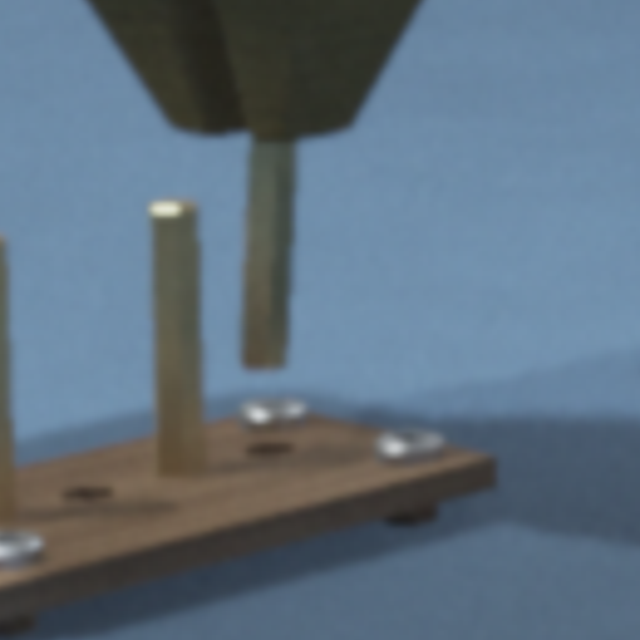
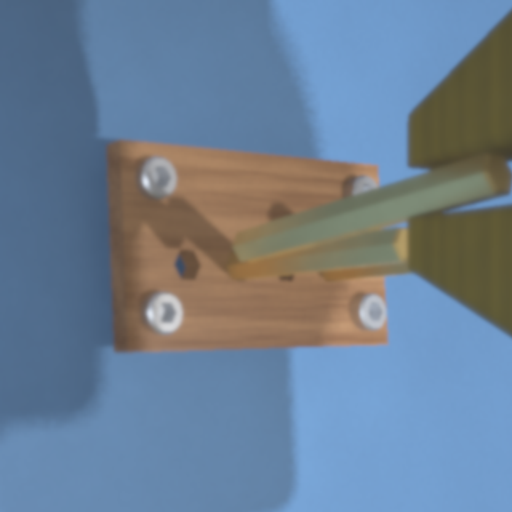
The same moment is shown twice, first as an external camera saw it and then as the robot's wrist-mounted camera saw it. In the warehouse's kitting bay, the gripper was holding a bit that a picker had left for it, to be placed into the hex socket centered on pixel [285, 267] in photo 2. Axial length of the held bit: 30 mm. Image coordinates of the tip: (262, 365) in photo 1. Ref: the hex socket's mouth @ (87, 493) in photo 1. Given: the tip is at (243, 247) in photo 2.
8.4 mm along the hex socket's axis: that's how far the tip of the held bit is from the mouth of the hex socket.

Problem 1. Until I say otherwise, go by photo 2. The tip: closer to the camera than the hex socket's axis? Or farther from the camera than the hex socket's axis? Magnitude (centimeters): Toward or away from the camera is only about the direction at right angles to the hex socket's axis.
closer, 1.76 cm

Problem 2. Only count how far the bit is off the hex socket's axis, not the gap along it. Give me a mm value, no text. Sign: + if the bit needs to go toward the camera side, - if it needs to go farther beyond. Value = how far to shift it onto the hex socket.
-17.6
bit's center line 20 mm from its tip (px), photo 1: (272, 154)
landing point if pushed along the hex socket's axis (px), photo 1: (264, 455)

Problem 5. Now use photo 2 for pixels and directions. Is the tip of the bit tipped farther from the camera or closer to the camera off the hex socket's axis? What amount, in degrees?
closer, 1.0°
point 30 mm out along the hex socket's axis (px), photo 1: (77, 159)
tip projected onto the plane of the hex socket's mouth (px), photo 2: (196, 255)

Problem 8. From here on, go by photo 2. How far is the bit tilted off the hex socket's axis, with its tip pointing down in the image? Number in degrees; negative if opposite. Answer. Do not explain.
6.2

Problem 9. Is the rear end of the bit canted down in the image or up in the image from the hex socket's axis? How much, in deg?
up, 6.2°
